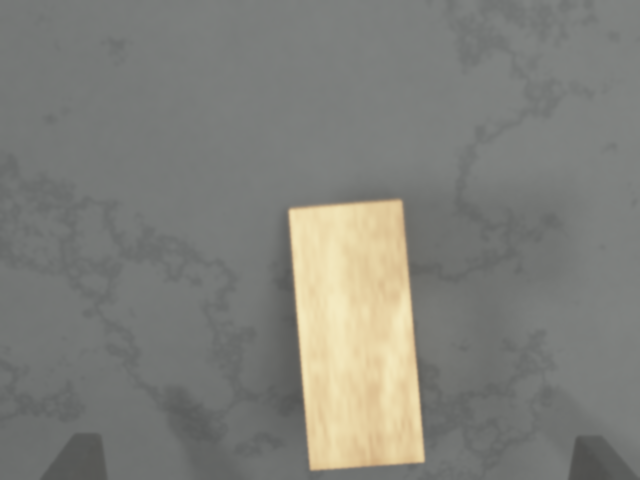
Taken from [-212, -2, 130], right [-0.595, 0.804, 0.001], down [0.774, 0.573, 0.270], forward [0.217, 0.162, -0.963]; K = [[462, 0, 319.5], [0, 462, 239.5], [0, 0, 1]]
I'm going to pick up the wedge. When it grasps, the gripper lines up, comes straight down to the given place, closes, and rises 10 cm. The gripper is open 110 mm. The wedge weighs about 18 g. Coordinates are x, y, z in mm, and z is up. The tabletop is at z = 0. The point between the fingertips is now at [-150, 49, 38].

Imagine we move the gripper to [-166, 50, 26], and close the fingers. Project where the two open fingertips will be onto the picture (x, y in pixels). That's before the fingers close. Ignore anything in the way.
[160, 382] and [591, 384]

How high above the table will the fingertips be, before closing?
26 mm

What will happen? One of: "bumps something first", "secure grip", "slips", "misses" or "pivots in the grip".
misses

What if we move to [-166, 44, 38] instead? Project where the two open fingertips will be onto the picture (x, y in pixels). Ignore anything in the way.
[120, 402] and [603, 404]

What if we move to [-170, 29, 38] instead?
[66, 352] and [565, 355]
